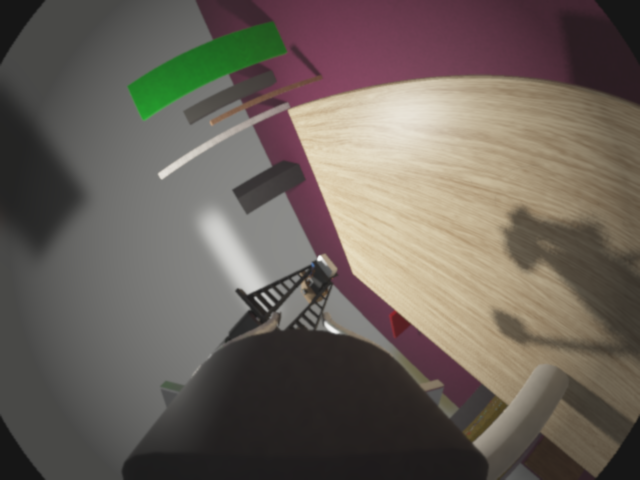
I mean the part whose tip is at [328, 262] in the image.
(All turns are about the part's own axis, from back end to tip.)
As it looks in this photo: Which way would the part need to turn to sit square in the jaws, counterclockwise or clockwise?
counterclockwise
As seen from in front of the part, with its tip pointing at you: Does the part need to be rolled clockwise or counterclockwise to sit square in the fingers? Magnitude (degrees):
counterclockwise, 13.5 degrees
